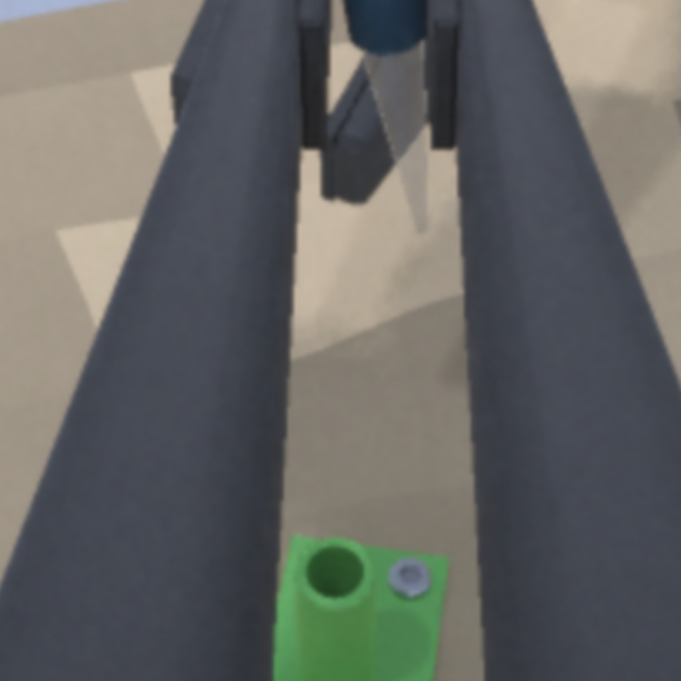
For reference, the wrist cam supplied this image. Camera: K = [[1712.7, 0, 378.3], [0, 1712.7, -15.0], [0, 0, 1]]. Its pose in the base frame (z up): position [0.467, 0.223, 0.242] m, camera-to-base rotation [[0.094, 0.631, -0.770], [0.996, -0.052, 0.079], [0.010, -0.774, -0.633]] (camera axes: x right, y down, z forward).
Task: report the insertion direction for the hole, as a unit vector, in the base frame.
[0.00, 0.00, -1.00]
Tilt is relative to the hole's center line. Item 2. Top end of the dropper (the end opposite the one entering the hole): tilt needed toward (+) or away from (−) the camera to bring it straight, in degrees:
13.0°
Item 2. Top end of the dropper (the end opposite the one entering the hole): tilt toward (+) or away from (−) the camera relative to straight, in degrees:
-13.0°
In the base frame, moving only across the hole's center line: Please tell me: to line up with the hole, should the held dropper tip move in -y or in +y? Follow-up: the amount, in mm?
9.9 mm -y
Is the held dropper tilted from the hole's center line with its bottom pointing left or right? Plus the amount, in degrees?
9.0° right
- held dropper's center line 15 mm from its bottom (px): (403, 114)
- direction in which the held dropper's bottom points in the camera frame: [0.15, 0.89, 0.44]
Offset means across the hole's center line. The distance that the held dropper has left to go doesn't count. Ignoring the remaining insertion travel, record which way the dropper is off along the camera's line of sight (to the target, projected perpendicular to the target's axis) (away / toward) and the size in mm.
Toward, 2.6 mm
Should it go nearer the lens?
No
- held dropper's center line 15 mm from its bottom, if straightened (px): (426, 132)
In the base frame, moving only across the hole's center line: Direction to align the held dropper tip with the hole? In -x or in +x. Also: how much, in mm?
3.6 mm -x
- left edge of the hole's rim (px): (305, 571)
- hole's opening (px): (334, 571)
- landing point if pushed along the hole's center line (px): (408, 589)
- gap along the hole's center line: 72.1 mm
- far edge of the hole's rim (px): (335, 545)
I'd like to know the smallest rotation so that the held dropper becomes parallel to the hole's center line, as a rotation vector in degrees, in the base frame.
[-8, 14, 0]
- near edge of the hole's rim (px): (334, 598)
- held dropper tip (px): (422, 230)
